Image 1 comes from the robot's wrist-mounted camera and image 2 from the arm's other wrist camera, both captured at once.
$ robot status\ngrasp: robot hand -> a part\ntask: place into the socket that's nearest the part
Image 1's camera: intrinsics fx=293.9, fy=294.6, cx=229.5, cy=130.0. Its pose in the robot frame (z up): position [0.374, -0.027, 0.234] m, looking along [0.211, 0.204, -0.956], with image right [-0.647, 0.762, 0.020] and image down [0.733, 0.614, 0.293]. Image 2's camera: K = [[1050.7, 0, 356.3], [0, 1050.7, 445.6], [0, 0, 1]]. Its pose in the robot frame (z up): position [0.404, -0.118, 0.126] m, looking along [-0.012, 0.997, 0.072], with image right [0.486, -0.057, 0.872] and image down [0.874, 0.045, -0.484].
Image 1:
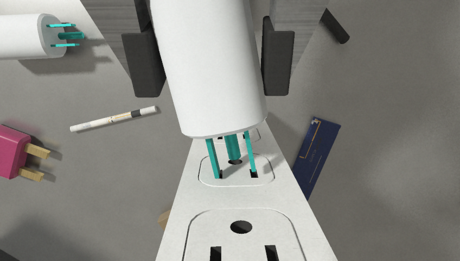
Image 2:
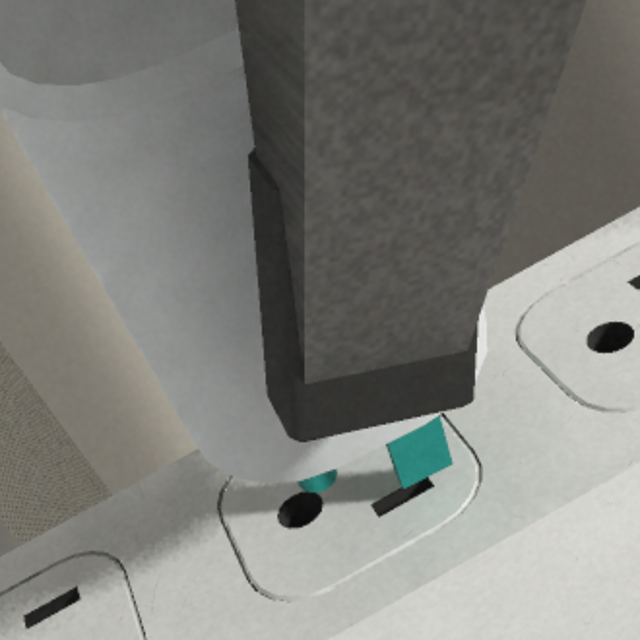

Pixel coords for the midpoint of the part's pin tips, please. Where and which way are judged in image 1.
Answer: (235, 165)

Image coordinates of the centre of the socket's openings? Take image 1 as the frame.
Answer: (235, 167)

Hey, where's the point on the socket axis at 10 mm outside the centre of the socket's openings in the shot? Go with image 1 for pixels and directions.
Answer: (235, 142)

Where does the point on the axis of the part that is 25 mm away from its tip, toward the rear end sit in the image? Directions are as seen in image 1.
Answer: (220, 99)

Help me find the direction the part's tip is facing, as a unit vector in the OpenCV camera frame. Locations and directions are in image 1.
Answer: [0.20, 0.92, 0.32]

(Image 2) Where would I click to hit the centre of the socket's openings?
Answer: (343, 485)

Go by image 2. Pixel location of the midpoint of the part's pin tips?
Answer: (363, 456)

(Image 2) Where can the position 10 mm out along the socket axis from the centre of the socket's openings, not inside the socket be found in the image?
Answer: (313, 426)

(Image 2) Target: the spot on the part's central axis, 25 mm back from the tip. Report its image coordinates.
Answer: (308, 308)

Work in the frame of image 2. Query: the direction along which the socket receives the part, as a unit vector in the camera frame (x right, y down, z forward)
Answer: [0.33, 0.69, 0.65]

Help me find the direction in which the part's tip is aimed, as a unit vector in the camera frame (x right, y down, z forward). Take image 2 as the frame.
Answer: [0.22, 0.59, 0.78]

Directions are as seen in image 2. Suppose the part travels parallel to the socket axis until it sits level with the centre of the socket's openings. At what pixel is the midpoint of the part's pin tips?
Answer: (371, 471)

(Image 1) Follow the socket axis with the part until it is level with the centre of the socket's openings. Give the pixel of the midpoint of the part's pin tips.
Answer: (235, 171)

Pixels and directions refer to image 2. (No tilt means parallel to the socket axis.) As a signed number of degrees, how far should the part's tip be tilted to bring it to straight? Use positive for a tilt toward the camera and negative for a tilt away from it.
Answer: +10.7°

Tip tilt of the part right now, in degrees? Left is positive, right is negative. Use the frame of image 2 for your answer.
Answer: +2.8°

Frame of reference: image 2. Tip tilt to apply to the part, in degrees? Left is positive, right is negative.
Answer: -2.8°

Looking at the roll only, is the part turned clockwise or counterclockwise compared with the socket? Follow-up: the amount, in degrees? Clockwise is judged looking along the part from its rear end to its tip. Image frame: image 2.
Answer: 1.7° clockwise

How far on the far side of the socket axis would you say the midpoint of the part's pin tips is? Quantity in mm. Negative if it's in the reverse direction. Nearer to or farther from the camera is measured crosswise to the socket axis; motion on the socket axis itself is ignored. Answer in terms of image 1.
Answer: -3.6

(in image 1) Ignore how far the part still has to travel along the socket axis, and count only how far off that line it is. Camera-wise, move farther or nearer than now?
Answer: Farther

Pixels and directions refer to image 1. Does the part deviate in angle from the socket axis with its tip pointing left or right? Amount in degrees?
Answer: 10.8° right

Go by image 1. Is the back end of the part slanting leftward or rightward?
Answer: It slants leftward.

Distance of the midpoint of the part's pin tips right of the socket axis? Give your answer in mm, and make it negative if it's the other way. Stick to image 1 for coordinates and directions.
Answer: -0.1
